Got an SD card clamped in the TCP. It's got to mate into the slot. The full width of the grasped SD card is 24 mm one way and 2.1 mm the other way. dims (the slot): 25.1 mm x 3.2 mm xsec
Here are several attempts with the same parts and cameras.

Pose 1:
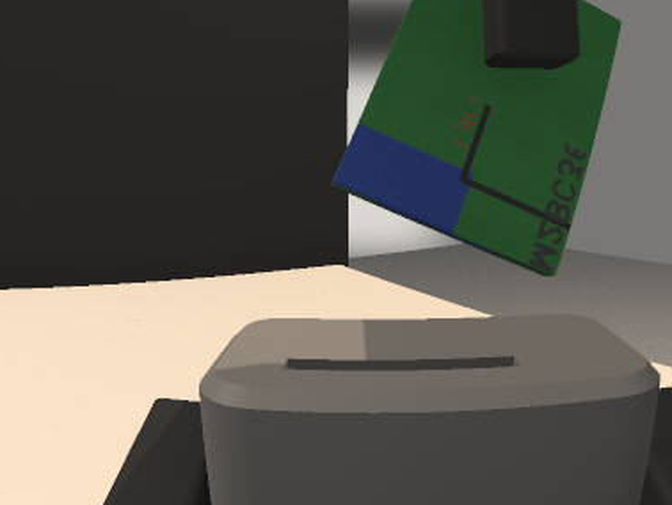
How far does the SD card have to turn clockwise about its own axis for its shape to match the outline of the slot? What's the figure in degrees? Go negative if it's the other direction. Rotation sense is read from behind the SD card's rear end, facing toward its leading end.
8
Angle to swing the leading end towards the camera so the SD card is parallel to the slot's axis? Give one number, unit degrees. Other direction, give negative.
-20
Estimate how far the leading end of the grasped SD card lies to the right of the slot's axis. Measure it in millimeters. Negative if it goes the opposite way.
4.3
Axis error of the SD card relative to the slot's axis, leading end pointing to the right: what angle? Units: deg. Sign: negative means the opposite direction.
-20
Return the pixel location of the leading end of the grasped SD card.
(446, 233)
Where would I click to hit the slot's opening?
(402, 365)
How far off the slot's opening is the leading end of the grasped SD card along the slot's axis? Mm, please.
14.9 mm

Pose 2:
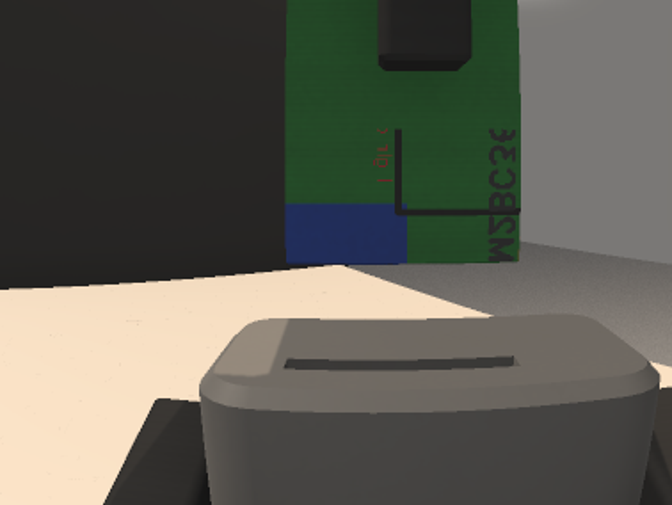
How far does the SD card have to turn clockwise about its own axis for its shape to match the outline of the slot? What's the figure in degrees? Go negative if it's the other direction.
0
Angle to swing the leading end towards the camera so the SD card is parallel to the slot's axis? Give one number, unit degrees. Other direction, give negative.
0
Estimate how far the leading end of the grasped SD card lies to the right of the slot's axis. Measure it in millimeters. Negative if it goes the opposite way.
0.0
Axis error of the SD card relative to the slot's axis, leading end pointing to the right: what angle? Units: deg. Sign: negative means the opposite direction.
0
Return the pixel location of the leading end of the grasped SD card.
(403, 262)
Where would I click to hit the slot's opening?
(402, 365)
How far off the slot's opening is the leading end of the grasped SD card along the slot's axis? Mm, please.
11.3 mm

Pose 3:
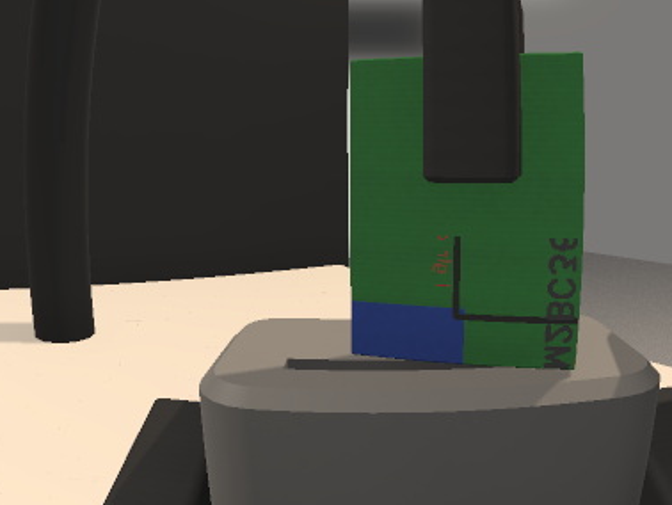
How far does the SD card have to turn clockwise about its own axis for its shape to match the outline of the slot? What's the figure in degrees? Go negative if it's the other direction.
-18
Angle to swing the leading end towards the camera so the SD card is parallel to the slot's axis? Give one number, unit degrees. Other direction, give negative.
0
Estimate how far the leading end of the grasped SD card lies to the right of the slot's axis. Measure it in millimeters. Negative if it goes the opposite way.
6.3
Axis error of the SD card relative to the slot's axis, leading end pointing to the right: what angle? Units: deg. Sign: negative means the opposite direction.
0
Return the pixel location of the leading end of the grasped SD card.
(461, 361)
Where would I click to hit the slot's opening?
(402, 365)
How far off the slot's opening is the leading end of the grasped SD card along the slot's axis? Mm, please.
0.6 mm

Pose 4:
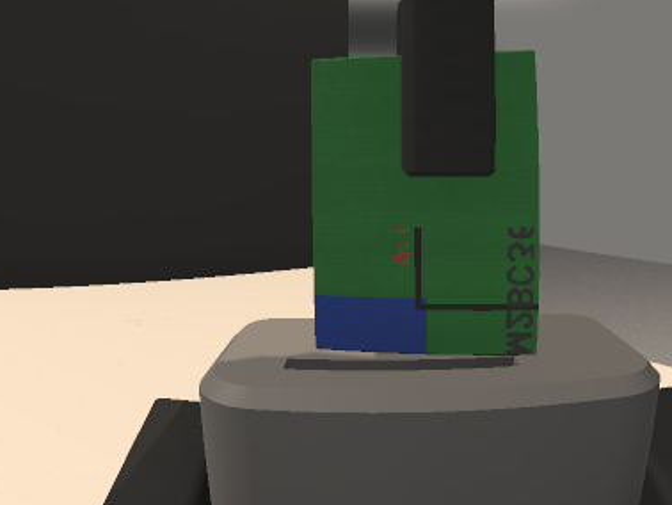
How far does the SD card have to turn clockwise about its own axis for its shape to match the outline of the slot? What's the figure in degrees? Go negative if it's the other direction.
-11
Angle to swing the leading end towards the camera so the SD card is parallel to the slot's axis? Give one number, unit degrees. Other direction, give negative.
-2
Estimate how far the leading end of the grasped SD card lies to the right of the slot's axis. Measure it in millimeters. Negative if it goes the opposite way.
2.4
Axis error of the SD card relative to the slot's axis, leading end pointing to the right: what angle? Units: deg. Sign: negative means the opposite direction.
1
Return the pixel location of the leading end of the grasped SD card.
(424, 351)
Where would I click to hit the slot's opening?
(402, 365)
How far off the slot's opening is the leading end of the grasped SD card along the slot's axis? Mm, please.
1.1 mm

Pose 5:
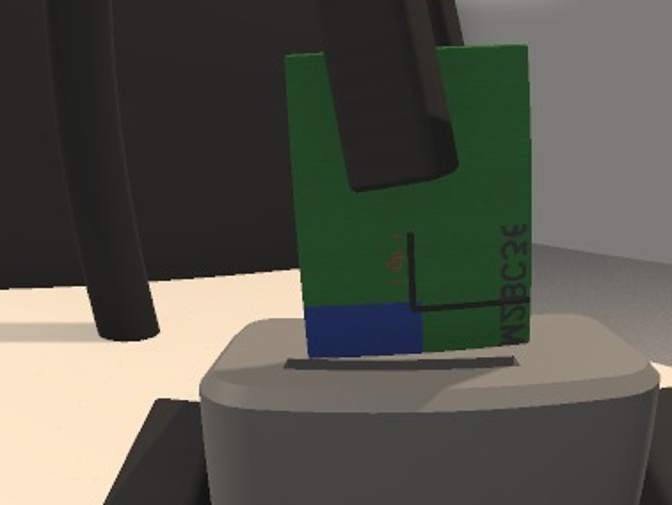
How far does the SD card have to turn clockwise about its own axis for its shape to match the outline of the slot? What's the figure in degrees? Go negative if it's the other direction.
1
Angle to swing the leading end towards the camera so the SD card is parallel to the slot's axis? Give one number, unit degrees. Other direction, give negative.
7
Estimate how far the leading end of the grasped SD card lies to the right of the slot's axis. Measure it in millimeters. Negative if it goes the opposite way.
1.8
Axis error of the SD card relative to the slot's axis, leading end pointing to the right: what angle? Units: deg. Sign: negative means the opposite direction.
3
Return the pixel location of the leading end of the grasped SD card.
(419, 350)
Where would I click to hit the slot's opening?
(402, 365)
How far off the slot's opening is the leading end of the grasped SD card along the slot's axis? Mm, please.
1.2 mm

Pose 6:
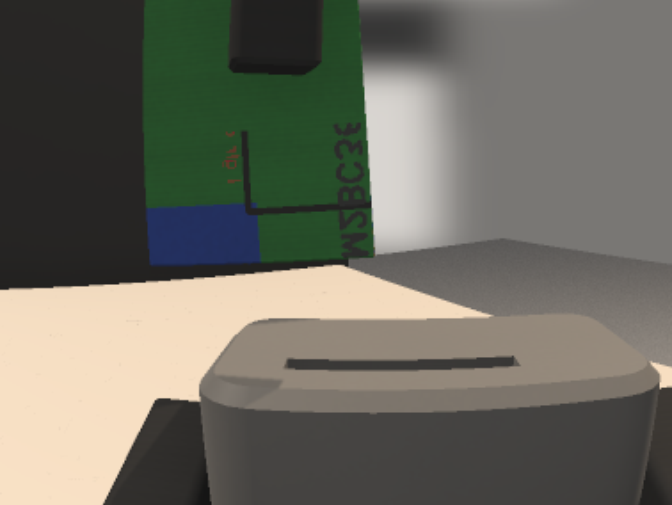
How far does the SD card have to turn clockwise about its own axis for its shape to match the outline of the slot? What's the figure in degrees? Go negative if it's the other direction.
-1
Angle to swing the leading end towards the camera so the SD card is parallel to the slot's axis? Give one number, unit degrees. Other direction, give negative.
-5
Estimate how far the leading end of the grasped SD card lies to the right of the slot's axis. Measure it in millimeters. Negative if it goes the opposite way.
-14.9
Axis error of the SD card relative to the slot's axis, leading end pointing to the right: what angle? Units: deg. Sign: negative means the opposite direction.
3
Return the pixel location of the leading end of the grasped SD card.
(259, 262)
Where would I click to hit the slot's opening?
(402, 365)
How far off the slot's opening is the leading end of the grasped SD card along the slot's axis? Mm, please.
11.3 mm

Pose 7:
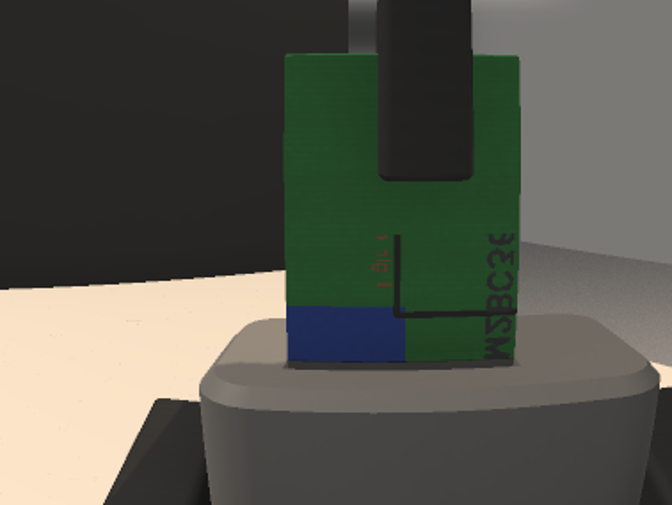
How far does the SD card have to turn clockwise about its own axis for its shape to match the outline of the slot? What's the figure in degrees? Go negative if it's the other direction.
0
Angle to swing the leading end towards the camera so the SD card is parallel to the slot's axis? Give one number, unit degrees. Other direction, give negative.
0
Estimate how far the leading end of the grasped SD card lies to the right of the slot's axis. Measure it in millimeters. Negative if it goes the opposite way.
-0.1
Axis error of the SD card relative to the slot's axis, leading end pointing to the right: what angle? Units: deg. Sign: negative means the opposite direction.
0
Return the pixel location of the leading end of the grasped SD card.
(401, 359)
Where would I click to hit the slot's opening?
(402, 365)
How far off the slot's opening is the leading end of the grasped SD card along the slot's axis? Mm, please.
0.7 mm

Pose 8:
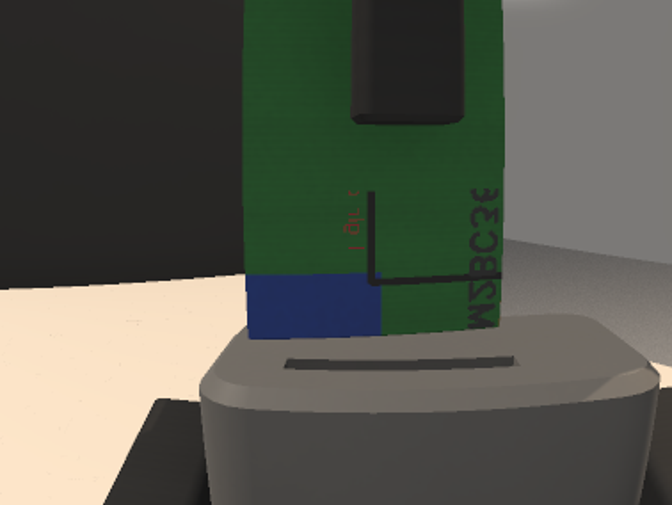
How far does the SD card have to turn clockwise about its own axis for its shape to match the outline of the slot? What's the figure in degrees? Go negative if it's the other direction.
8
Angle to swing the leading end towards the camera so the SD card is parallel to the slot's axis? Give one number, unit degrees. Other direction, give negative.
2
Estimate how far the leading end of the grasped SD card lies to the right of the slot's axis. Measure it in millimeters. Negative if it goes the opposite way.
-2.6
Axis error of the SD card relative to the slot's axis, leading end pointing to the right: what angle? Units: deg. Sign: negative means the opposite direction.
0
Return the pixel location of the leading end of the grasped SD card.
(376, 333)
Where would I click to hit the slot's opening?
(402, 365)
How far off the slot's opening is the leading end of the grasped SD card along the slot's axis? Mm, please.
5.6 mm
